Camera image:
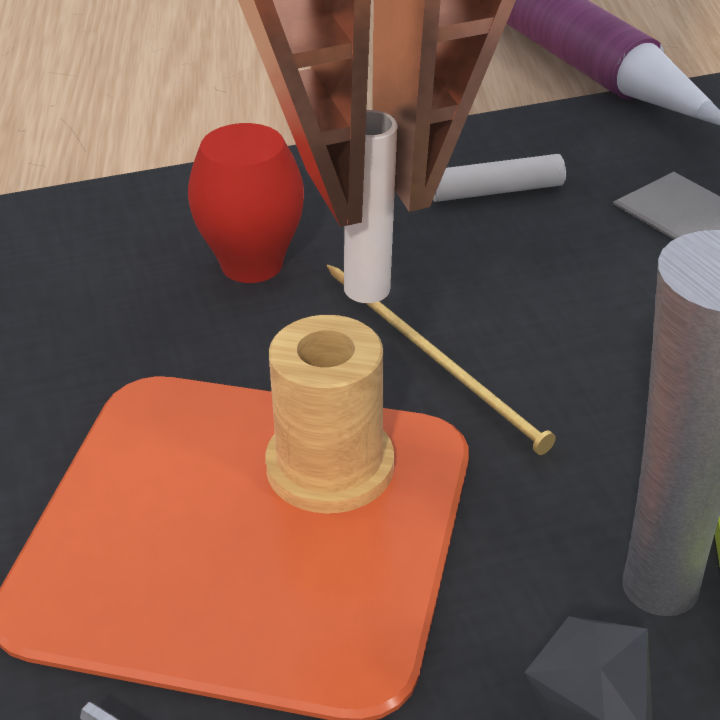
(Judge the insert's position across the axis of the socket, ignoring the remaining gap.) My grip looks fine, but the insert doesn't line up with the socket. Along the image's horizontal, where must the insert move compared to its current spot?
To the left of it.
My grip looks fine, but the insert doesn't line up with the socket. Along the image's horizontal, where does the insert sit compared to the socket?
To the right of it.
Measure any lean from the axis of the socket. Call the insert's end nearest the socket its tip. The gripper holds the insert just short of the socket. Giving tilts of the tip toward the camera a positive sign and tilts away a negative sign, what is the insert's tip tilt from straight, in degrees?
-4°
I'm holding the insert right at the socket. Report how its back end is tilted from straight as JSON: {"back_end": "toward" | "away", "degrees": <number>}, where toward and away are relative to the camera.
{"back_end": "toward", "degrees": 4}
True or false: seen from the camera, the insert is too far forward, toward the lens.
False
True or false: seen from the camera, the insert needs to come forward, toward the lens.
True
